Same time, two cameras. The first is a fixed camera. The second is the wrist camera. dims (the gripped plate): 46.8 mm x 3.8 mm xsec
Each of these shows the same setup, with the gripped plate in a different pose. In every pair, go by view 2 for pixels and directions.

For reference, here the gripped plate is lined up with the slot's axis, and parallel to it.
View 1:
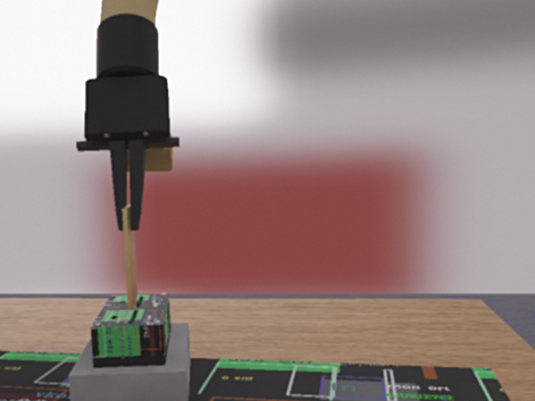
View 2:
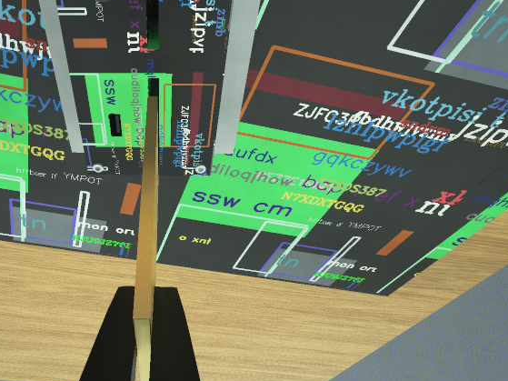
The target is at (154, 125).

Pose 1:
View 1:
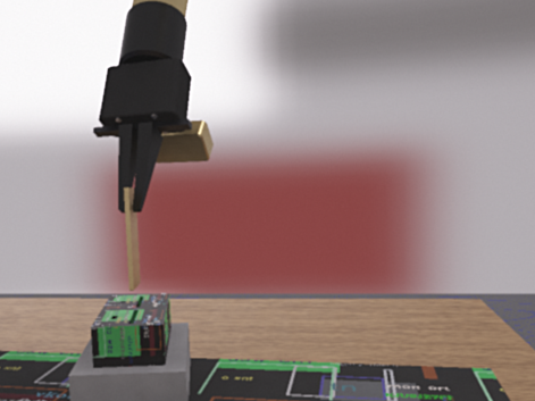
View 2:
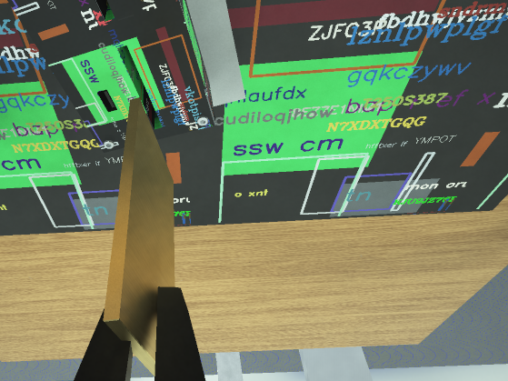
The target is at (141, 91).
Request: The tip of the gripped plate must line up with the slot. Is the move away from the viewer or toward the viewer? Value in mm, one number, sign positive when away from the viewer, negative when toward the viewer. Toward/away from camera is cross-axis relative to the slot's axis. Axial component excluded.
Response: -5.5
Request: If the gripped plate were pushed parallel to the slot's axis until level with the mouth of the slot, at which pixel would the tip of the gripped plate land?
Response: (153, 101)

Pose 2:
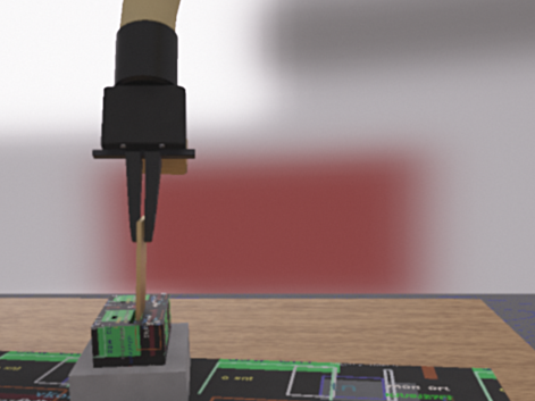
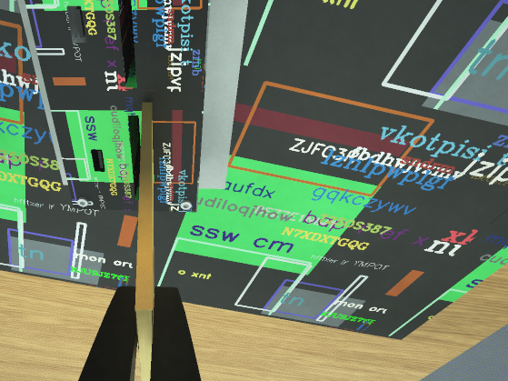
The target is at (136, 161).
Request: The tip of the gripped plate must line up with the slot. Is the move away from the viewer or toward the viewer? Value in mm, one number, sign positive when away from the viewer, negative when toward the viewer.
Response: 7.7
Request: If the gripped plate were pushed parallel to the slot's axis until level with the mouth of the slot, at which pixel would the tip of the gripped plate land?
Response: (148, 149)

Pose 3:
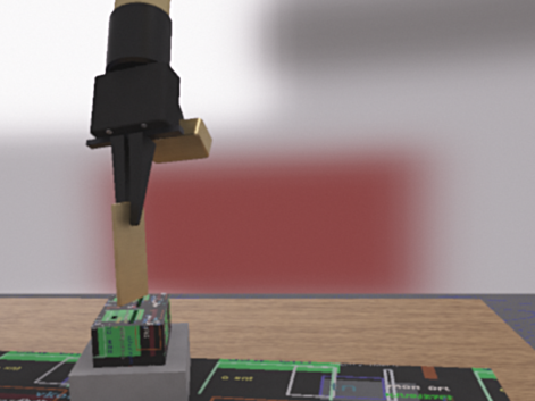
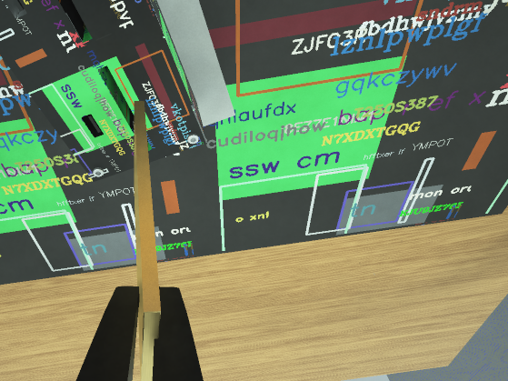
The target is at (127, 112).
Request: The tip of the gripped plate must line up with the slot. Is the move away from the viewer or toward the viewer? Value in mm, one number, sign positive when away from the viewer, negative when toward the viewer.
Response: -6.9
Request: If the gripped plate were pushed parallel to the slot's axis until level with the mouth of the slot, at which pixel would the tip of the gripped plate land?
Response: (137, 125)

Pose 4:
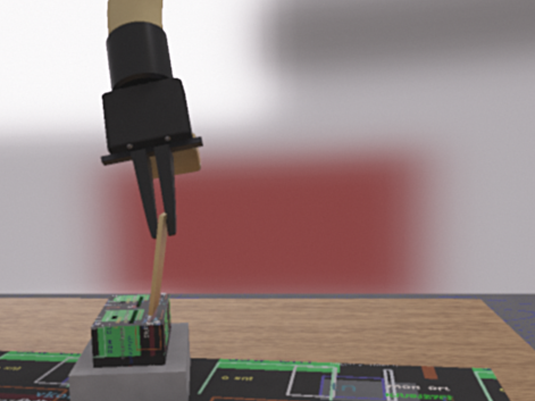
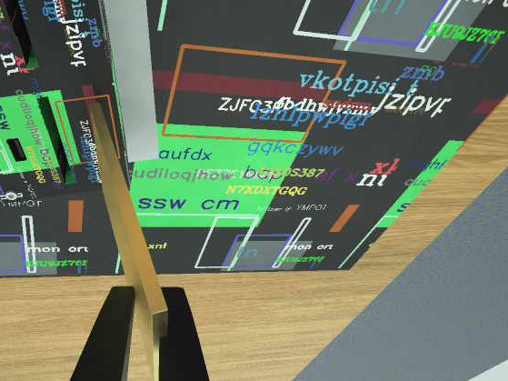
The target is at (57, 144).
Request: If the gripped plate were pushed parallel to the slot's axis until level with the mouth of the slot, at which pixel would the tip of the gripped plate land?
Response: (100, 141)
